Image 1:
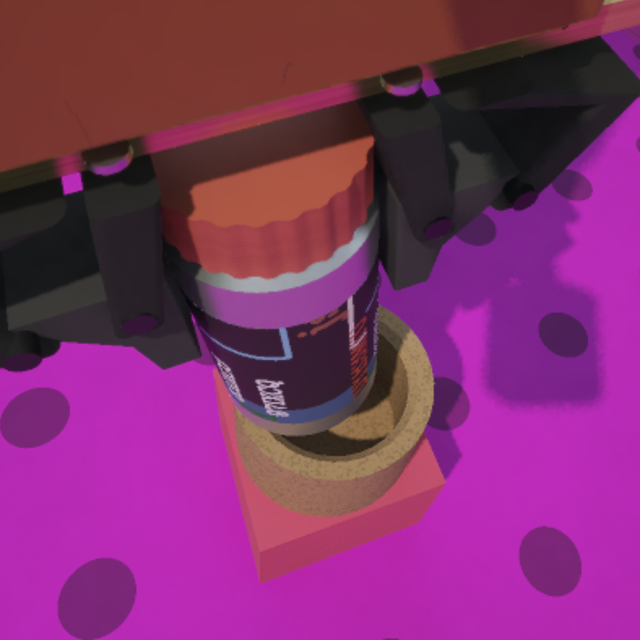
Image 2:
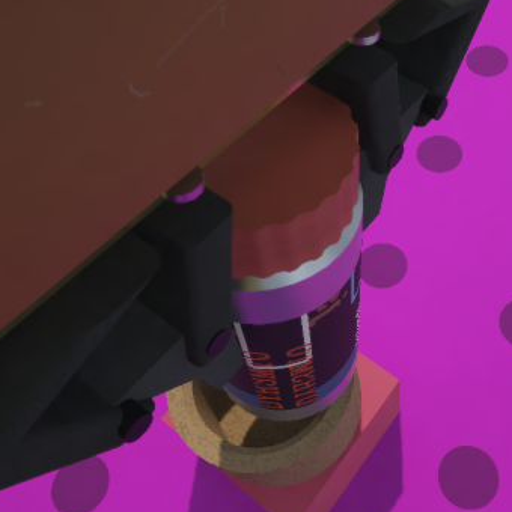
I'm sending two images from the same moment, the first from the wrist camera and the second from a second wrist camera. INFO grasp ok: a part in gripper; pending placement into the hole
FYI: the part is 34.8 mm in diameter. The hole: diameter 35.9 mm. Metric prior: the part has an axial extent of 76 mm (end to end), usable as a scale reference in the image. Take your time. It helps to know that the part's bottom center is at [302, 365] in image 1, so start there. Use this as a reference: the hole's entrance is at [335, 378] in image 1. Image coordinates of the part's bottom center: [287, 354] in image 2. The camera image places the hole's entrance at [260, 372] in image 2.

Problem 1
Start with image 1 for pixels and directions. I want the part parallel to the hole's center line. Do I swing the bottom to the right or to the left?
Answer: left

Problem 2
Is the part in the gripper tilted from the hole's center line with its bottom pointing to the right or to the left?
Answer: right

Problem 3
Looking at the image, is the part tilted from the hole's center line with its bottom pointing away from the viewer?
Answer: yes

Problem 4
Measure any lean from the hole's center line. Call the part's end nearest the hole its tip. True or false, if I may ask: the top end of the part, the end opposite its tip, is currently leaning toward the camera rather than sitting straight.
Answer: True

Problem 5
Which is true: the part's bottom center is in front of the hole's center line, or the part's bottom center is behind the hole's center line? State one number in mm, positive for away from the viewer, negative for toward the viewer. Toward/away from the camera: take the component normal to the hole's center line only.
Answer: 0
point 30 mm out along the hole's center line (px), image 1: [348, 311]
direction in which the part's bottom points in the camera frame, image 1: [-0.02, 0.57, 0.82]
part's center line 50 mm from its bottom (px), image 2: [265, 240]
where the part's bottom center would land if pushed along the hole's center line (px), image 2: [290, 358]
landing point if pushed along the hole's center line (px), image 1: [301, 371]
